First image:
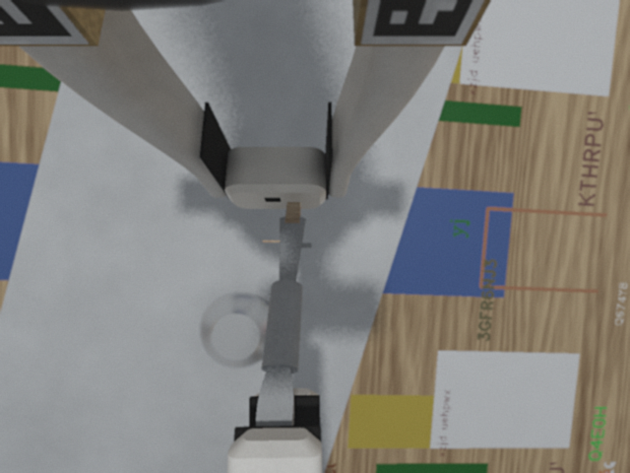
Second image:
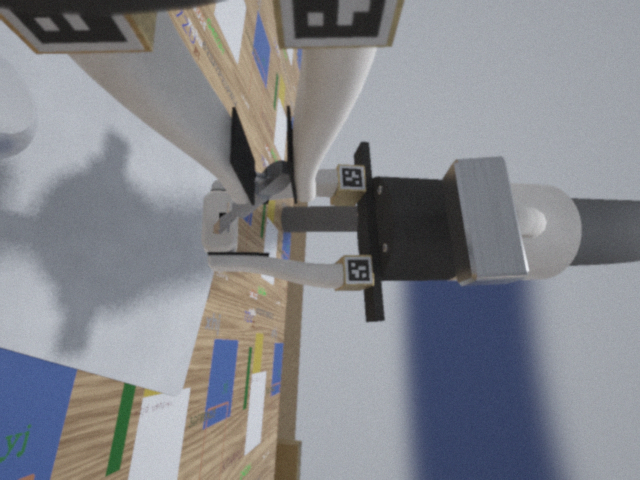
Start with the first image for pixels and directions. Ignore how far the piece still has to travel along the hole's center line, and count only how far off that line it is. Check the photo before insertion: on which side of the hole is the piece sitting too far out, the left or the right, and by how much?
The right, 7.5 mm
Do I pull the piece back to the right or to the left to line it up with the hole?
left
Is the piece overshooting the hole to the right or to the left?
right
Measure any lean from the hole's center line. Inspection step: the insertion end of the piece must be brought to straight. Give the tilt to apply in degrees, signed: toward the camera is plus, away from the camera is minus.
22°
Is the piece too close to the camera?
No.
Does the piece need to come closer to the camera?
Yes.
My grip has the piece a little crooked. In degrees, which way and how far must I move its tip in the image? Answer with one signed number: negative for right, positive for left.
3°
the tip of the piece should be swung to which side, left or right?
left
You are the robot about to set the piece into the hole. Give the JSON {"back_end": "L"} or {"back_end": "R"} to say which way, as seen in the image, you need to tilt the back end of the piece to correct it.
{"back_end": "R"}
